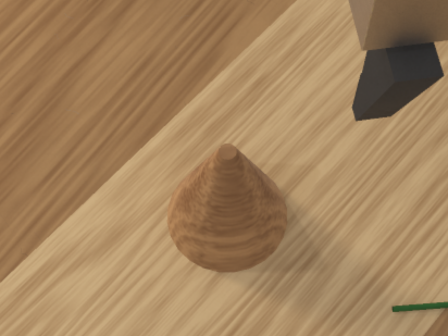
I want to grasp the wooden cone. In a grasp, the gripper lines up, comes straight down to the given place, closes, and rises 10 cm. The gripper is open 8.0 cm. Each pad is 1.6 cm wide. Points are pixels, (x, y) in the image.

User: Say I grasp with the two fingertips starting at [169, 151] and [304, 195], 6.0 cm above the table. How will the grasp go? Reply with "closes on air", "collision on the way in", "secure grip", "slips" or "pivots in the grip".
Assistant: secure grip
